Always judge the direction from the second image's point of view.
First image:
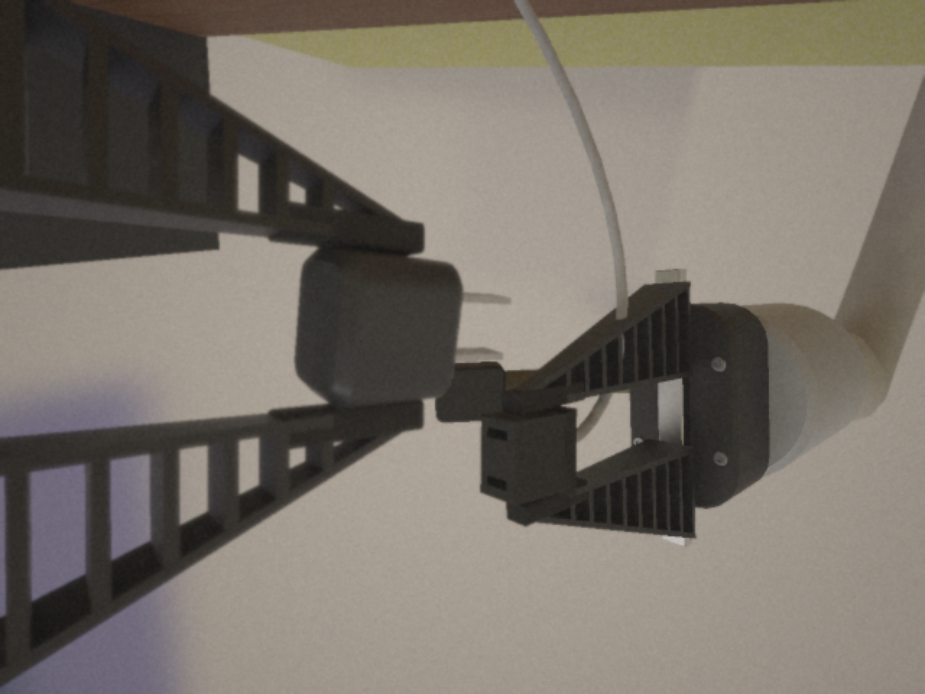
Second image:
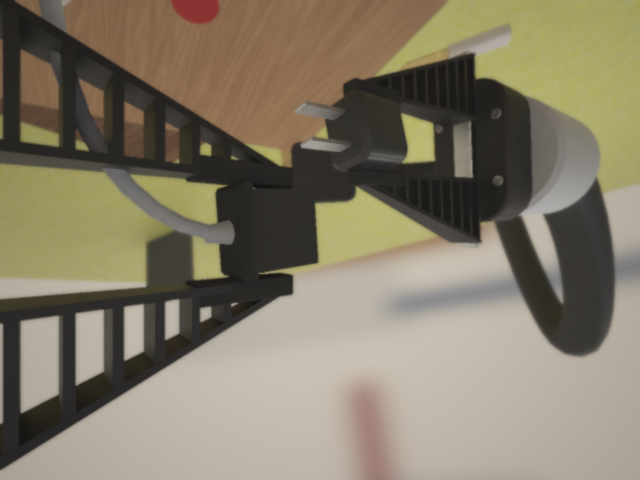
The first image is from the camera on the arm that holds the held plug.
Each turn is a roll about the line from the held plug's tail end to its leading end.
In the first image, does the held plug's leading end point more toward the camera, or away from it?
away
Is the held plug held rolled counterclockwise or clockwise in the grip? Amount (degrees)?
counterclockwise, 11 degrees
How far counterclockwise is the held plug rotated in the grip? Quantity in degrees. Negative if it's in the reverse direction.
11
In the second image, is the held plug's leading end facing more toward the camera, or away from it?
toward
